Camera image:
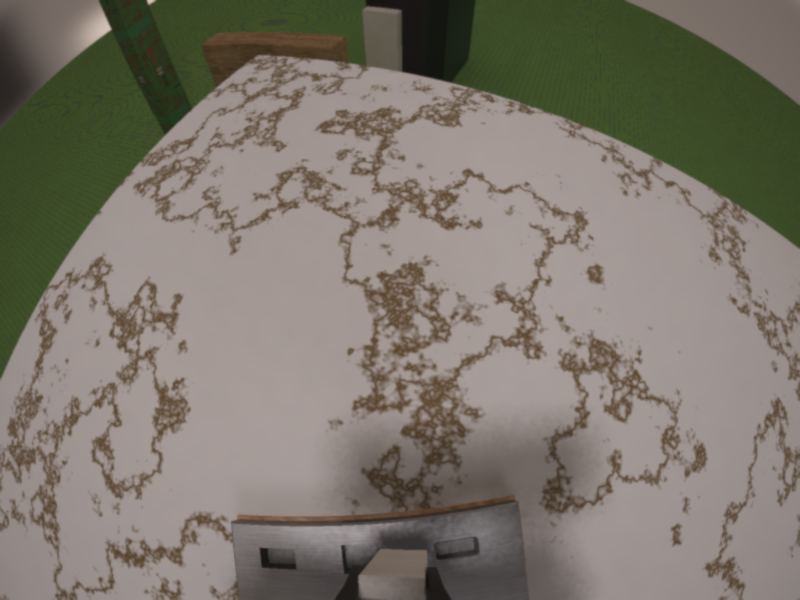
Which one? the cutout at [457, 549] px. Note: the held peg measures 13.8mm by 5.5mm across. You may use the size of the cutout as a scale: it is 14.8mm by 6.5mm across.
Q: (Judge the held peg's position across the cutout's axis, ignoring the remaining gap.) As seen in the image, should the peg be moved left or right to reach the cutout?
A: Right
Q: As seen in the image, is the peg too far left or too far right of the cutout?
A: Too far left
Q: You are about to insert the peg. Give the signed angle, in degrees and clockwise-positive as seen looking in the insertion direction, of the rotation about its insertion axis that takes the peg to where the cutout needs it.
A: -7°
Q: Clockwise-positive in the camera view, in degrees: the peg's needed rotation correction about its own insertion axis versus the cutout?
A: -7°
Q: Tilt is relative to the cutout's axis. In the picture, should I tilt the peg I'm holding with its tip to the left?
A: Yes
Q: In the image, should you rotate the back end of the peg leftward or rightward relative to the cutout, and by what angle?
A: Rightward, 4°
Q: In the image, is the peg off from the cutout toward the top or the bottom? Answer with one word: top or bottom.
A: top
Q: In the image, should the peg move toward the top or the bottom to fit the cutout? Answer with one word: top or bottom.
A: bottom
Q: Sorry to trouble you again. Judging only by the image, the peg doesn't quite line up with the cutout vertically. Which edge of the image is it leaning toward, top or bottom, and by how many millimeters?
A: Top, 2.4 mm
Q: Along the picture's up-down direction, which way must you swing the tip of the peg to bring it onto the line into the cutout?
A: Upward
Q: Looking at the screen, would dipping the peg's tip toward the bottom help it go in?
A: No
